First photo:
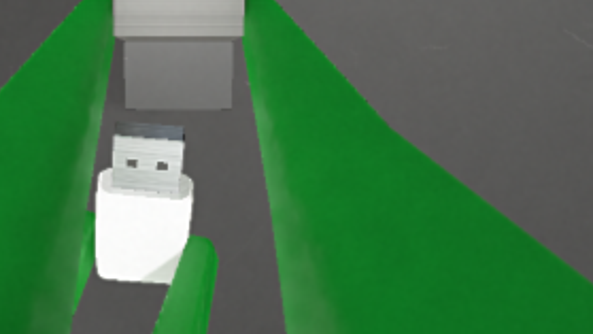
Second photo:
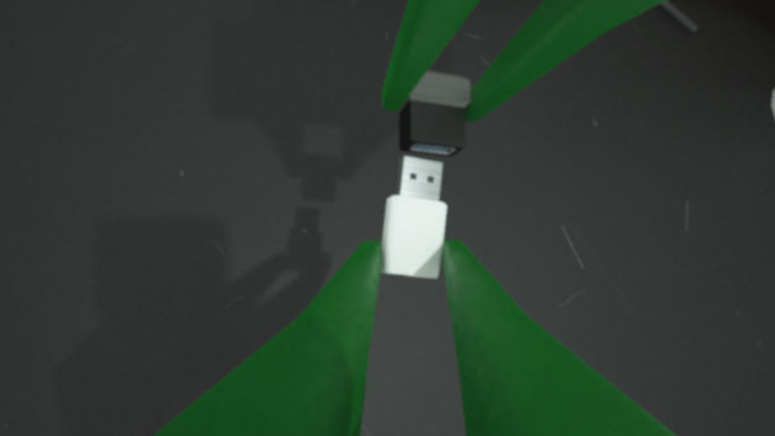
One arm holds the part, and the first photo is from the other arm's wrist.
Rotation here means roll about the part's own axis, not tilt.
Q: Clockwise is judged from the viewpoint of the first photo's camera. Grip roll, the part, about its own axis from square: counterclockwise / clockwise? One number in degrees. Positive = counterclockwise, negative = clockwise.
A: 18
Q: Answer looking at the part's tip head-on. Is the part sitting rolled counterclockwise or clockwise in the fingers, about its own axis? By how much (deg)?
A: counterclockwise, 18°
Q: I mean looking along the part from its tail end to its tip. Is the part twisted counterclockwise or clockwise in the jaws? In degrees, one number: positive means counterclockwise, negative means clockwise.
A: -18
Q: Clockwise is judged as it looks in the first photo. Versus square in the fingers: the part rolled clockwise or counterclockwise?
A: counterclockwise
